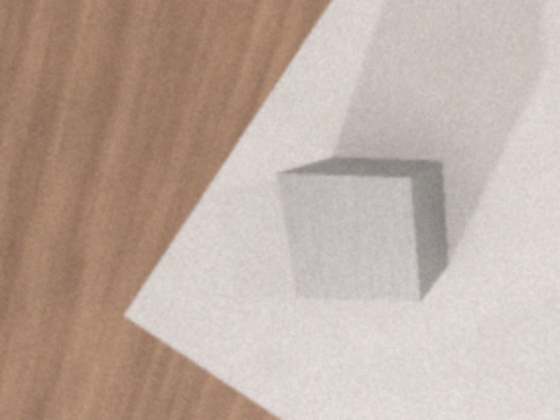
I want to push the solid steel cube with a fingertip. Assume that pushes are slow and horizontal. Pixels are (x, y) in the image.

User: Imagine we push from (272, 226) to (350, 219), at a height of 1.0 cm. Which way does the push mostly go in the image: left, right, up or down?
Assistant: right

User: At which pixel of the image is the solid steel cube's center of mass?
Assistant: (373, 225)

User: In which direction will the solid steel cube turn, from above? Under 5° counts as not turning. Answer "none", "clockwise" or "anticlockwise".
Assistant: none
